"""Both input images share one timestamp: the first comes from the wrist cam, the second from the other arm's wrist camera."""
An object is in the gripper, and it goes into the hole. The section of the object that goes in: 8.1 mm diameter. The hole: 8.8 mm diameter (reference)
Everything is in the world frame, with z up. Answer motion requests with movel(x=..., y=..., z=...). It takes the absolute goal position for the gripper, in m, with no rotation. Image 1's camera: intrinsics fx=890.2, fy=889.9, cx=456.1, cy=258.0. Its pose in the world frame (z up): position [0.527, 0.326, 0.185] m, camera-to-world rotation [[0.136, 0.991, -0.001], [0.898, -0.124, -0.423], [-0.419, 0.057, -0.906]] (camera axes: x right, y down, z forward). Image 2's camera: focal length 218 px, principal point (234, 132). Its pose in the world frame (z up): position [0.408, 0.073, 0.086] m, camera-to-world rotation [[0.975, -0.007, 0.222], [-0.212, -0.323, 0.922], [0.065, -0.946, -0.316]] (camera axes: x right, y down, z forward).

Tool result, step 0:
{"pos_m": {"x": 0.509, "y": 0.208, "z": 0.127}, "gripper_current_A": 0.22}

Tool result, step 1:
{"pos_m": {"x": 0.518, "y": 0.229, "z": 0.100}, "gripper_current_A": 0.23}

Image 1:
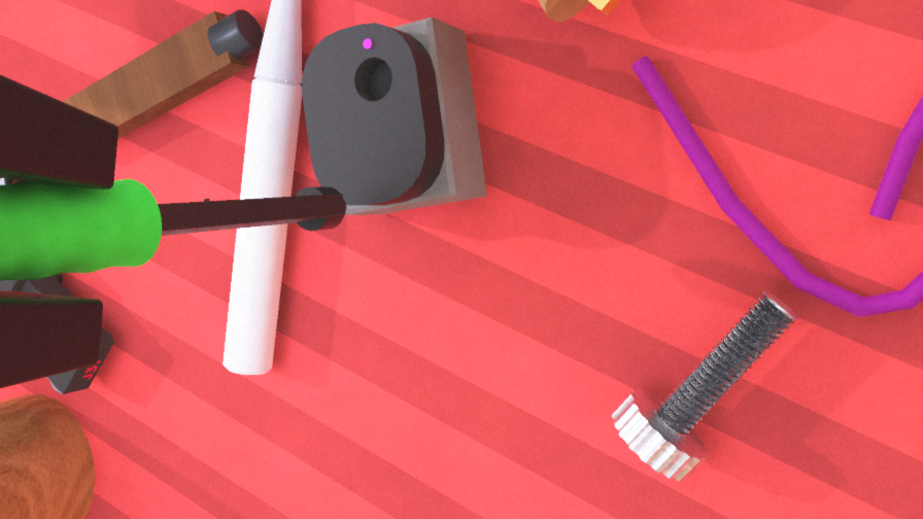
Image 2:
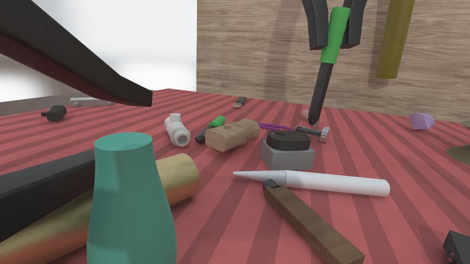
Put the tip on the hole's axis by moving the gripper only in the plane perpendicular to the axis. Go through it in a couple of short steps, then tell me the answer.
Now at {"x": 0.518, "y": 0.229, "z": 0.100}
Move by {"x": -0.025, "y": 0.006, "z": 0.000}
x: 0.518 - 0.025 = 0.493
y: 0.229 + 0.006 = 0.235
z: 0.100 + 0.000 = 0.100
Answer: movel(x=0.493, y=0.235, z=0.100)
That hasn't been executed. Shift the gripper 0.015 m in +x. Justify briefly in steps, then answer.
Now at {"x": 0.518, "y": 0.229, "z": 0.100}
Move by {"x": 0.015, "y": 0.000, "z": 0.000}
x: 0.518 + 0.015 = 0.533
y: 0.229 + 0.000 = 0.229
z: 0.100 + 0.000 = 0.100
Answer: movel(x=0.533, y=0.229, z=0.100)
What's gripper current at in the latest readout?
0.23 A
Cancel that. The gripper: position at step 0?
{"x": 0.509, "y": 0.208, "z": 0.127}
